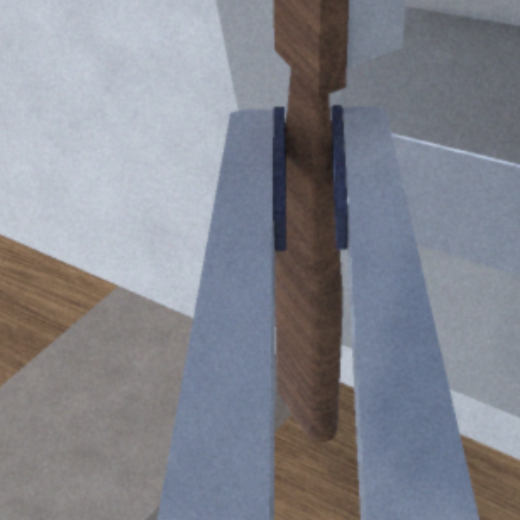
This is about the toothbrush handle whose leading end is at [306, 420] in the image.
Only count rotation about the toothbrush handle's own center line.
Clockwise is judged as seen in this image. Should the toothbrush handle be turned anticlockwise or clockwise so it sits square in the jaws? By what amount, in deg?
clockwise, 30°
